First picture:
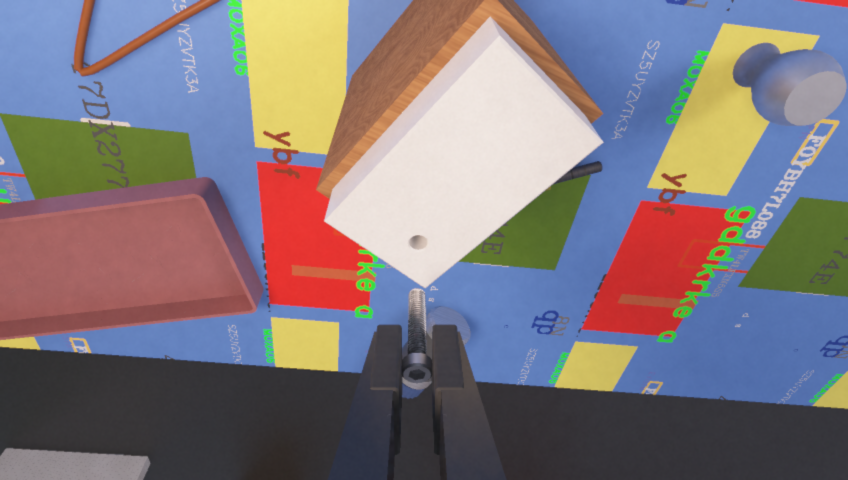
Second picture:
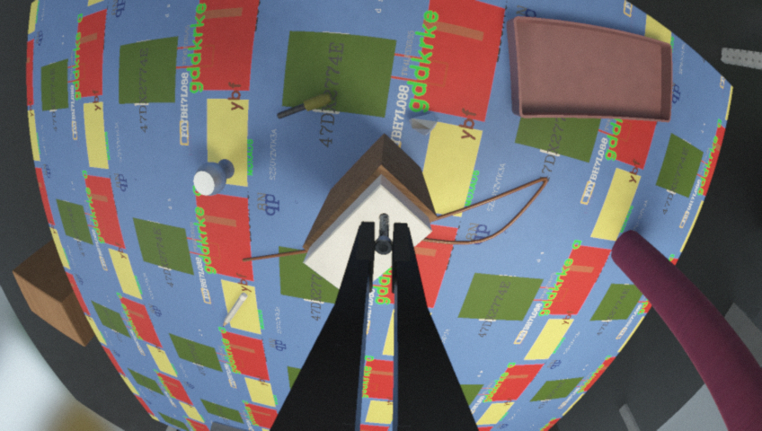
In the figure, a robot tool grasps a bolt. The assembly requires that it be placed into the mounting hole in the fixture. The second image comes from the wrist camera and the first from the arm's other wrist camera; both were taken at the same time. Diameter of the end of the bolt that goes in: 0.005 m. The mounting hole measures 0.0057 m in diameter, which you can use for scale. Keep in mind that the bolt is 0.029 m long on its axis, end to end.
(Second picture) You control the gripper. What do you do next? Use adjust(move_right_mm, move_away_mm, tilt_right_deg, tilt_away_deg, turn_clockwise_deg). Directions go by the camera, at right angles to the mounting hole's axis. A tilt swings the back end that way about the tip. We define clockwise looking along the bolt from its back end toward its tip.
adjust(-0.4, 6.9, 0, 0, 0)
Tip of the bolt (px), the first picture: [417, 294]
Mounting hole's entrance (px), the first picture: [418, 243]
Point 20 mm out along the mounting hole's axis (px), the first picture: [418, 287]
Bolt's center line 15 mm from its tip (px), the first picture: [417, 332]
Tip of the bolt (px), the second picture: [384, 218]
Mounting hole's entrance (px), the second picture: [383, 217]
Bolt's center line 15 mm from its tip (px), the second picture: [384, 232]
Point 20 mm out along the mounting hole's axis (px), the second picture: [383, 235]
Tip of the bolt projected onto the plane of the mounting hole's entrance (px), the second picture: [384, 206]
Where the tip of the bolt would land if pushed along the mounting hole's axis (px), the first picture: [417, 260]
